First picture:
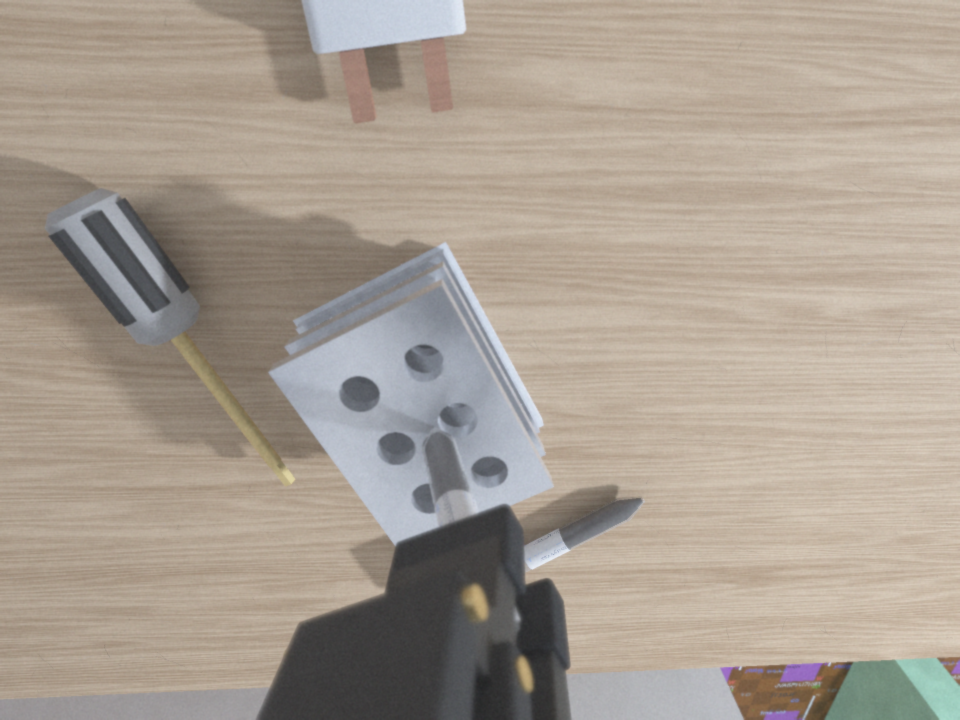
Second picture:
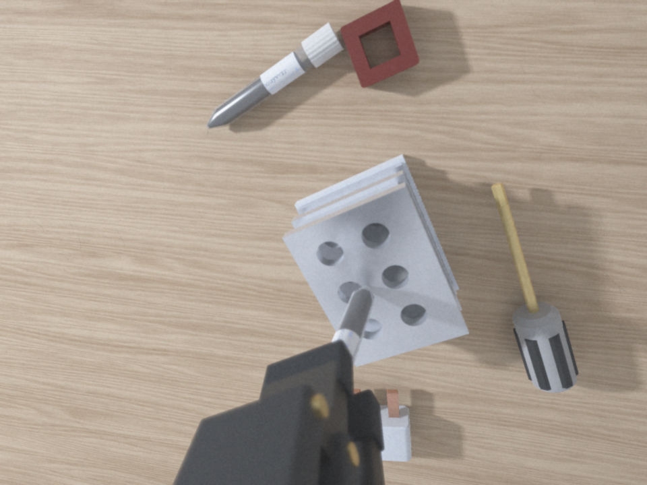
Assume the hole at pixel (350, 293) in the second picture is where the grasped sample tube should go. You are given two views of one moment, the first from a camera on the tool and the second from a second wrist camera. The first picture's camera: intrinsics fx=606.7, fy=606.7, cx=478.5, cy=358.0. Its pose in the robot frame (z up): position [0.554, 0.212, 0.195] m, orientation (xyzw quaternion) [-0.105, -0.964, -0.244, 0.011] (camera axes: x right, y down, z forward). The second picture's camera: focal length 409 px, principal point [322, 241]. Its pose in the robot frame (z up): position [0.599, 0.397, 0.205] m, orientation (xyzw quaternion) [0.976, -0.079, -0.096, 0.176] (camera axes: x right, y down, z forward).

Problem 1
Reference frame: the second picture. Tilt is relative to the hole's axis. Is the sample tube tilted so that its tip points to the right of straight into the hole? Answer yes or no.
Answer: yes
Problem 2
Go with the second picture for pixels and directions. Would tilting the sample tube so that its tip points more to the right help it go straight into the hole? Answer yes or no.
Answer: no
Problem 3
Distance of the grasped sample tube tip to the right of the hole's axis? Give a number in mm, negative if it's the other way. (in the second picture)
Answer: 6.9
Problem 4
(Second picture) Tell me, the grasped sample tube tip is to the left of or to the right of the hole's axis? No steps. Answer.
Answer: right
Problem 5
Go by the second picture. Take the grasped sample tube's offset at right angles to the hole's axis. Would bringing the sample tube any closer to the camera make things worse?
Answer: Yes
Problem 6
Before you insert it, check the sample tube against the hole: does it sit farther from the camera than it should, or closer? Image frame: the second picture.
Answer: Closer
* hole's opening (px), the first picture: [457, 420]
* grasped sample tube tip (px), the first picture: [434, 431]
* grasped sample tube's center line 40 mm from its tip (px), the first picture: [457, 513]
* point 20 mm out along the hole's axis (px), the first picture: [458, 457]
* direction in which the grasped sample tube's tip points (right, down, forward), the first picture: [-0.20, -0.39, 0.90]
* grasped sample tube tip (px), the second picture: [366, 287]
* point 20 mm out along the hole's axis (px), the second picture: [347, 319]
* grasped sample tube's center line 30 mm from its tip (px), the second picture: [351, 328]
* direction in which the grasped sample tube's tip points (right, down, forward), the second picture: [0.29, -0.42, 0.86]
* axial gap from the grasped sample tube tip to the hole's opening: 0.3 mm
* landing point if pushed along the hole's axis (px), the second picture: [367, 287]
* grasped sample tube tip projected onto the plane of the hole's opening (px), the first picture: [434, 430]
